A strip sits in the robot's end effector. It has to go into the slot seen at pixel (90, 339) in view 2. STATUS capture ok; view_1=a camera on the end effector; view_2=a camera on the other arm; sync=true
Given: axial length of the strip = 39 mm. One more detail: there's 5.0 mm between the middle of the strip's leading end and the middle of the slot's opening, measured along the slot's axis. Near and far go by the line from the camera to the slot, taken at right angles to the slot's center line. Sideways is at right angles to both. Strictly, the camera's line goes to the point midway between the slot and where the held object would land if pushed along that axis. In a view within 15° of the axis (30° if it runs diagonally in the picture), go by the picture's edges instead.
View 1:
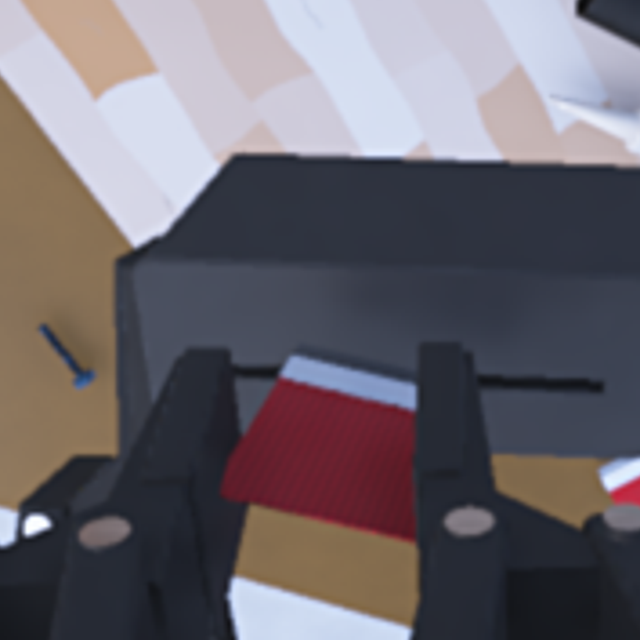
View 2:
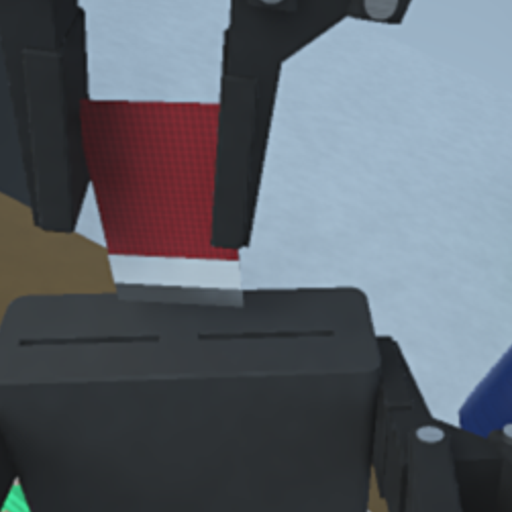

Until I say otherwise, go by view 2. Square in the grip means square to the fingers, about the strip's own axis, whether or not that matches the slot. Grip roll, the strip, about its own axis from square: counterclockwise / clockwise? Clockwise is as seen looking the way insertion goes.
Clockwise
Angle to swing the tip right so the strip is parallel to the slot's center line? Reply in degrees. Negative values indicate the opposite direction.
-2.1
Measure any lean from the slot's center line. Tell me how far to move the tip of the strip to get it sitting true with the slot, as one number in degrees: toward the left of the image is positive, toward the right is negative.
2.1°
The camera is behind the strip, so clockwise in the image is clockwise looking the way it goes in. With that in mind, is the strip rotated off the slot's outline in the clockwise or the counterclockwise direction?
It's rotated off in the clockwise direction.
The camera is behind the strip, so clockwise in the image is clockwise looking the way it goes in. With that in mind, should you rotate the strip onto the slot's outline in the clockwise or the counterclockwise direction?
Rotate it in the counterclockwise direction.
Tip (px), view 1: (388, 366)
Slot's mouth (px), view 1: (273, 373)
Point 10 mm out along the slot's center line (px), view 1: (255, 406)
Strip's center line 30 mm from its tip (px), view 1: (335, 479)
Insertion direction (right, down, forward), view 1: [0.06, -0.52, 0.85]
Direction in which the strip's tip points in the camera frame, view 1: [0.10, -0.52, 0.85]
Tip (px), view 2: (181, 302)
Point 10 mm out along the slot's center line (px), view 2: (80, 295)
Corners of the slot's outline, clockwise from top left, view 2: (21, 338), (159, 334), (159, 340), (19, 344)
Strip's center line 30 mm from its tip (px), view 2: (155, 152)
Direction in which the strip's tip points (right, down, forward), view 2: [0.02, 0.74, 0.67]
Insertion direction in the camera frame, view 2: [-0.02, 0.74, 0.67]
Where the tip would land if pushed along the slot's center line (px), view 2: (183, 323)
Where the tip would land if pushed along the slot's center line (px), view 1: (394, 350)
